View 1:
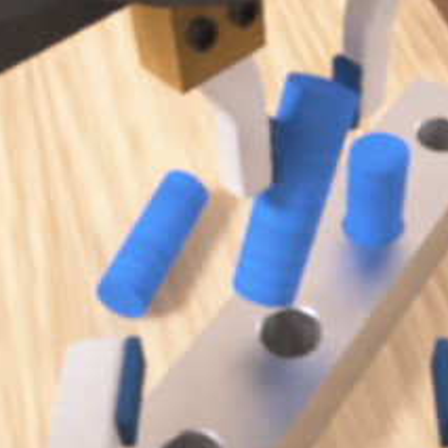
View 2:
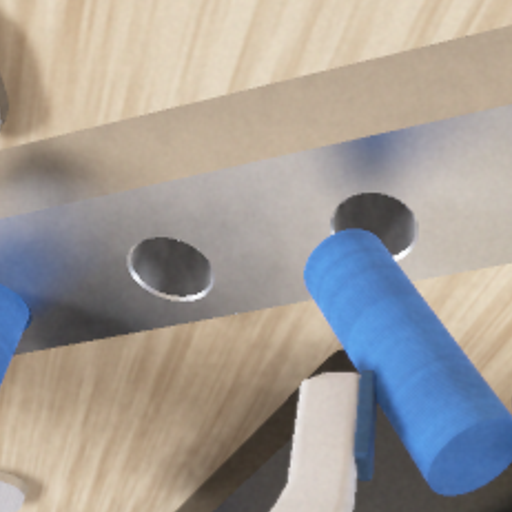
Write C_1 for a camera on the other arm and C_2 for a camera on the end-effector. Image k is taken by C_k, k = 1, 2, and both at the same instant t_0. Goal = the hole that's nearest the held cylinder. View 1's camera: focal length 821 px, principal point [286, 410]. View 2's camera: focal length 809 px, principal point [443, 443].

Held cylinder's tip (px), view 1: [263, 290]
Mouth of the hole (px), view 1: [290, 331]
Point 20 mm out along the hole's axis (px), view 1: [288, 271]
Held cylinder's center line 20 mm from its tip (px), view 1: [288, 204]
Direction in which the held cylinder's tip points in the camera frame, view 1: [-0.27, 0.78, 0.56]
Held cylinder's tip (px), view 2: [345, 267]
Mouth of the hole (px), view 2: [374, 229]
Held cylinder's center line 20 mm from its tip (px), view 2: [398, 345]
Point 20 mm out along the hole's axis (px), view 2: [368, 312]
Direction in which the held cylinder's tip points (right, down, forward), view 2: [-0.46, -0.69, 0.56]
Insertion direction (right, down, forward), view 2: [0.00, -0.81, 0.58]
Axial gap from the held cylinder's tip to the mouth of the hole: 14.0 mm
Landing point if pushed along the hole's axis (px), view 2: [351, 211]
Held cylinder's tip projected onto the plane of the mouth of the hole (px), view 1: [266, 330]

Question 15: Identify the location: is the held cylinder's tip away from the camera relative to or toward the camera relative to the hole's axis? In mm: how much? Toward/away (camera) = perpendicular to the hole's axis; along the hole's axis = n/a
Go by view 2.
3.3 mm toward

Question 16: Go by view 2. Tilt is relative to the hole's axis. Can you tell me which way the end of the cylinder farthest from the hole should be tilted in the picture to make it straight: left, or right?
Left

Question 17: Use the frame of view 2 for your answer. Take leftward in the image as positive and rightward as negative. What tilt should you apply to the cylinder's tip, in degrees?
-27°

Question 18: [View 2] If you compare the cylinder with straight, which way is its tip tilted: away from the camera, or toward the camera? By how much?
Away from the camera, 8 degrees

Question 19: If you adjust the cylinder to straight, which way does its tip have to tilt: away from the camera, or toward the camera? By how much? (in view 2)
Toward the camera, 8 degrees

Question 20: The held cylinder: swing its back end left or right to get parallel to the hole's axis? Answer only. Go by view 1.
Left

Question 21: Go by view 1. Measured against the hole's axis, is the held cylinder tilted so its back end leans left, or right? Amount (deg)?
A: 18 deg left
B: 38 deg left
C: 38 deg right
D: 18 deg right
D
